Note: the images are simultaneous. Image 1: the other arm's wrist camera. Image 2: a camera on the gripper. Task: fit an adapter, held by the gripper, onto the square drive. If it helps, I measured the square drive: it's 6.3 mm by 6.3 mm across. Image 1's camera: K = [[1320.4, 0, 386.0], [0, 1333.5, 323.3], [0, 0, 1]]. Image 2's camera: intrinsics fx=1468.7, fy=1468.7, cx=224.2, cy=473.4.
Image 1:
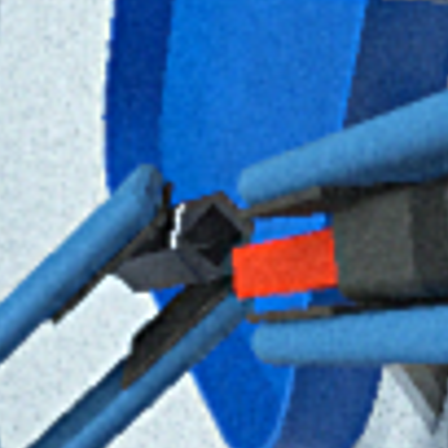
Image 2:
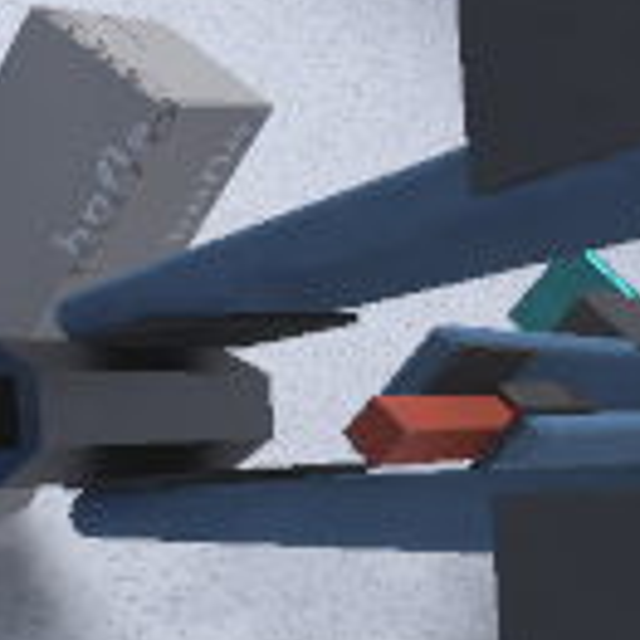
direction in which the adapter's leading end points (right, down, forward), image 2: [0.56, -0.04, 0.82]
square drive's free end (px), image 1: (257, 272)
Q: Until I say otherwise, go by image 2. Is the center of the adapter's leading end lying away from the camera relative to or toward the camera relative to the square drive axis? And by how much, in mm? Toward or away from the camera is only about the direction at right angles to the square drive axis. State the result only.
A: away, 6.1 mm
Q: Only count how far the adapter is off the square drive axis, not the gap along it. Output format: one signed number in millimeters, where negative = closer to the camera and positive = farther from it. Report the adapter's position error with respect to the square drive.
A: 6.1
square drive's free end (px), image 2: (373, 432)
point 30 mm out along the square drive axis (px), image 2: (233, 438)
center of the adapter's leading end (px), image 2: (228, 410)
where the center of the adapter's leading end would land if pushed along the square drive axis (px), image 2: (328, 408)
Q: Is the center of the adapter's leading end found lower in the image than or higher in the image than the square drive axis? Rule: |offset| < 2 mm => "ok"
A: higher
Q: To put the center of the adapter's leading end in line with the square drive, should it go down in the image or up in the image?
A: down
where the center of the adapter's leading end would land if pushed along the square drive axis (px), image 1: (268, 221)
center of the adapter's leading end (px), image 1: (214, 235)
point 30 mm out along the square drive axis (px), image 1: (186, 285)
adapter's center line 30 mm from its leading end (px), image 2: (46, 412)
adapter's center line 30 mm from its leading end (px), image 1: (155, 251)
